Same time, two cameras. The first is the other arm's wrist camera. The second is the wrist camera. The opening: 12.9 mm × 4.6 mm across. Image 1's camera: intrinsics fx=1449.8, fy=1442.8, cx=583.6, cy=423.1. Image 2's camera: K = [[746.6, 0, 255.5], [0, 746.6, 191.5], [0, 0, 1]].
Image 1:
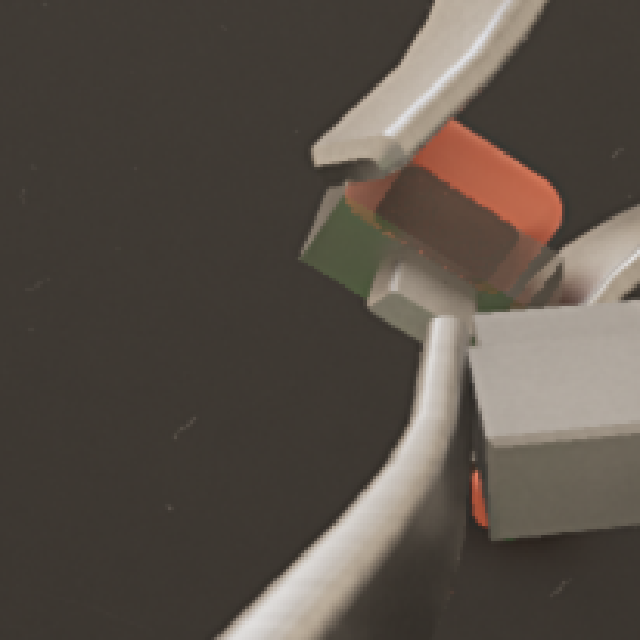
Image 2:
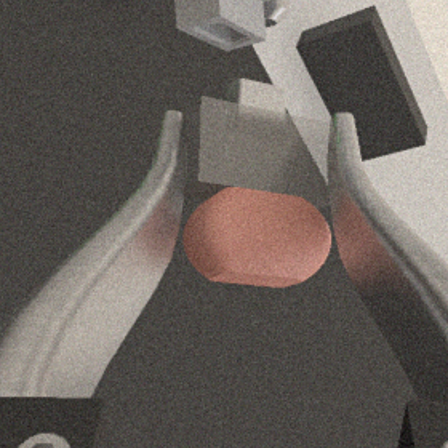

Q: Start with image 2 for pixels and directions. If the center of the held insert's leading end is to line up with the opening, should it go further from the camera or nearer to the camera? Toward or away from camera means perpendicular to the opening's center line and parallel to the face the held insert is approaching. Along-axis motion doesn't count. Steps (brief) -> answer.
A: Image 2: tip at (258, 86), opening at (223, 34)
Image 1: tip at (423, 325), opening at (557, 343)
Let g be the gap along the axis, d the offset away from image 2's camera, and s the offset to the right in image 2
s ≈ 5.6 mm
In image 2 it looks 10.4 mm out along the axis: 0.95 g + 0.33 d - 0.01 s = 10.4
In image 1 it looks -13.1 mm across the axis (right is positive): -0.97 d - 0.24 s = -13.1
Solving: g = 6.8 mm, d = 12.1 mm
Final answer: nearer
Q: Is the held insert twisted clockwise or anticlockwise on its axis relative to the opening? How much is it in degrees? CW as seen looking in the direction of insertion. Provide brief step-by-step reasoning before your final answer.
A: Across its tip, its midline runs from (232, 80) to (284, 92)
Matched to the opening, that would run from (244, 75) to (271, 97)
So it's rolled about 35° anticlockwise
Final answer: 35 deg anticlockwise
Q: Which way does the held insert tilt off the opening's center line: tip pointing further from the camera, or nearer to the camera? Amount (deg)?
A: 10 deg further
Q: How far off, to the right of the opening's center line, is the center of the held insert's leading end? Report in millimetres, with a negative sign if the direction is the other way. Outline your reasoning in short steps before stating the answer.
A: Tip at (258, 86), opening at (223, 34)
Gap along the axis ≈ 6.9 mm
Pushed straight in, it lands at (255, 52)
Its miss has a component of 29.8 px to the right
Scale that way ≈ 5.29 px/mm
Offset = 29.8 / 5.29 = 5.6 mm
Final answer: 5.6
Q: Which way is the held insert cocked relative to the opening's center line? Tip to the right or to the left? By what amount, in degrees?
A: 6 deg right
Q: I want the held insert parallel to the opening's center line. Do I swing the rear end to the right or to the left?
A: right
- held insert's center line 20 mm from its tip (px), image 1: (443, 237)
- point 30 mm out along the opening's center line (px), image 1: (517, 212)
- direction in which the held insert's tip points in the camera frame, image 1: [-0.03, 0.57, -0.82]
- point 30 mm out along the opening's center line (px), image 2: (238, 198)
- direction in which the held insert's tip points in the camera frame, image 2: [0.01, -0.96, 0.29]
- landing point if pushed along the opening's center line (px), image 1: (429, 360)
